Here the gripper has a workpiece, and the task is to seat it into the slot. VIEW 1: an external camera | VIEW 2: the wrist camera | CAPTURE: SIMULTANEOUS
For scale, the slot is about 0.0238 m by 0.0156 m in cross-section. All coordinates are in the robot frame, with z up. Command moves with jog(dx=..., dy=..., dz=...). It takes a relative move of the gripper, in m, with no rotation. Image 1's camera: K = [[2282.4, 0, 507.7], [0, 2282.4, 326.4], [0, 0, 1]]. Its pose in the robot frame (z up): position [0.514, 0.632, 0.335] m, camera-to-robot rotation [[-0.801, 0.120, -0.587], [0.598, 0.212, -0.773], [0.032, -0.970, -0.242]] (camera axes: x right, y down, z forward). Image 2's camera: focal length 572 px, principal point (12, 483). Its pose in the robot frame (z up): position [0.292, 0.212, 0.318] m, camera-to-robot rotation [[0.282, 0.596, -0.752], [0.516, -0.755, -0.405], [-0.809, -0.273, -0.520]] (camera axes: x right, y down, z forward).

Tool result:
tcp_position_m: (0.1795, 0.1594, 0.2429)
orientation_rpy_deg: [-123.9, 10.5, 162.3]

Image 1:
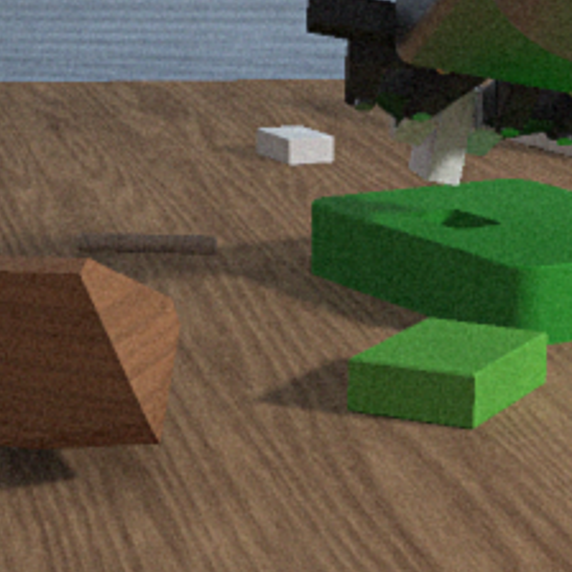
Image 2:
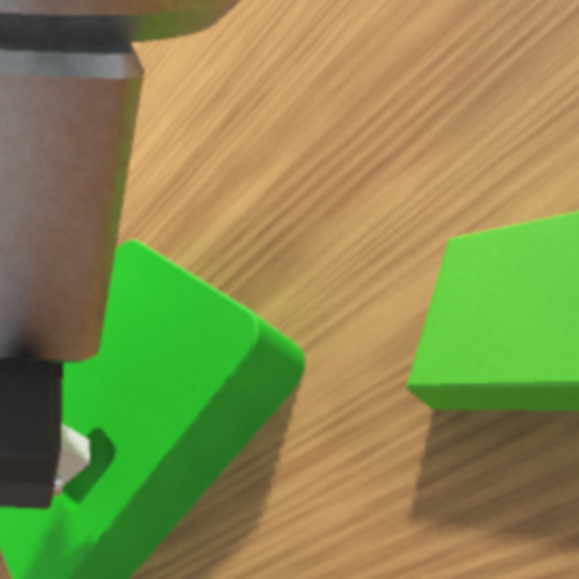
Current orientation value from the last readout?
[-123.9, 10.5, 162.3]

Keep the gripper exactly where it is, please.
jog(dx=0.0000, dy=0.0000, dz=0.0000)
